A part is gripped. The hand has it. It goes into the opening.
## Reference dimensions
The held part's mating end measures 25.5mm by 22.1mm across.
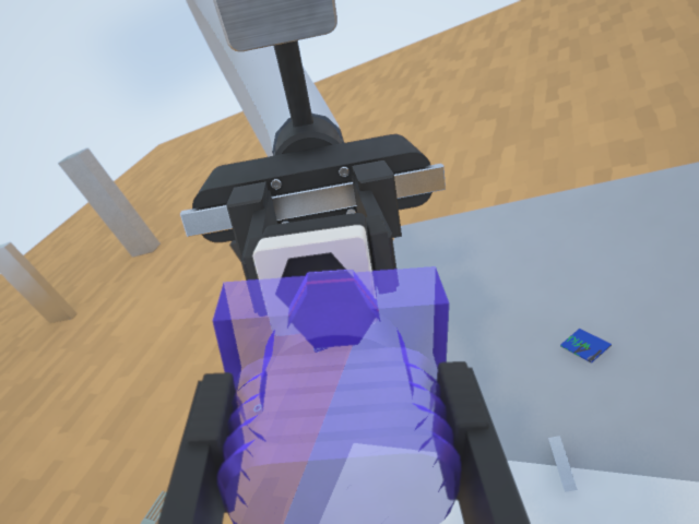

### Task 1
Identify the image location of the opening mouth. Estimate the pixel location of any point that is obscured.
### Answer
[316, 288]
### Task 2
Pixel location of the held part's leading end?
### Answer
[332, 301]
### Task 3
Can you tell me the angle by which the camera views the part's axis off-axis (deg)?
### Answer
35 degrees
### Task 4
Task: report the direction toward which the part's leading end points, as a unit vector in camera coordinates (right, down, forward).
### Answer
[-0.04, -0.51, 0.86]
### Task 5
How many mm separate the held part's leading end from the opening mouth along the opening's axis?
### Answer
13.5 mm
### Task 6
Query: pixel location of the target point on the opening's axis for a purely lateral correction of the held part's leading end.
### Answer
[312, 309]
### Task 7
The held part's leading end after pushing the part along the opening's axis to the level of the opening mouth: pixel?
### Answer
[335, 281]
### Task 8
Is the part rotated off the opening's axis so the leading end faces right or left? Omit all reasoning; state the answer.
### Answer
Left
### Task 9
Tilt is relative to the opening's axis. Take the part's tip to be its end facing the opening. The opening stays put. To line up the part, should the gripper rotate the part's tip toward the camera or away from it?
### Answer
Rotate the tip 5° away from the camera.
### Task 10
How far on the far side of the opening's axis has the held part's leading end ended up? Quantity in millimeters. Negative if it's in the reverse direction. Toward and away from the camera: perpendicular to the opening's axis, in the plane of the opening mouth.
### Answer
-3.7
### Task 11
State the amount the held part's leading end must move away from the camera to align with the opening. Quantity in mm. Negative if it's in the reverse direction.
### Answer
3.7
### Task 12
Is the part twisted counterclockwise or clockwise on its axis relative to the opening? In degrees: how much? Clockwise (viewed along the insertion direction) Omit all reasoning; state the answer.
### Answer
Clockwise, 6 degrees
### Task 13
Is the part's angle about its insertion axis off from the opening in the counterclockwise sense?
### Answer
No.
